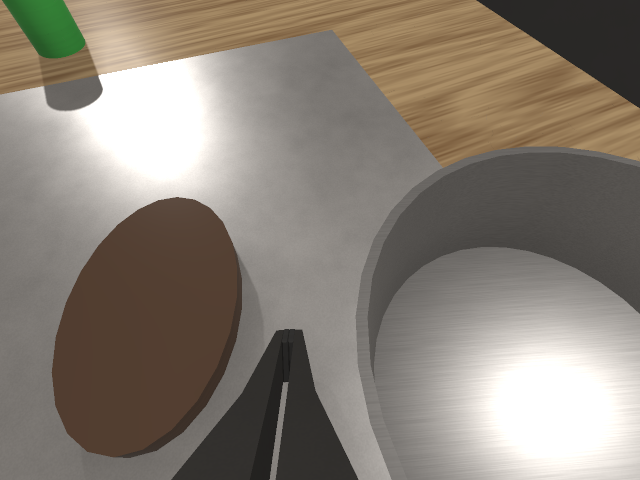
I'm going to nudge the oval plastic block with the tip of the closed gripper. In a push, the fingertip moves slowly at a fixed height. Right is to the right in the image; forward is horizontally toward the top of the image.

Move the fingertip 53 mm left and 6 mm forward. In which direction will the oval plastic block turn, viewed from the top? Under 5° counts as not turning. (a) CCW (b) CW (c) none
b

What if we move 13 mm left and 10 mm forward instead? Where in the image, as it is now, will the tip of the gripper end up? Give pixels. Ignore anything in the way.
(261, 324)
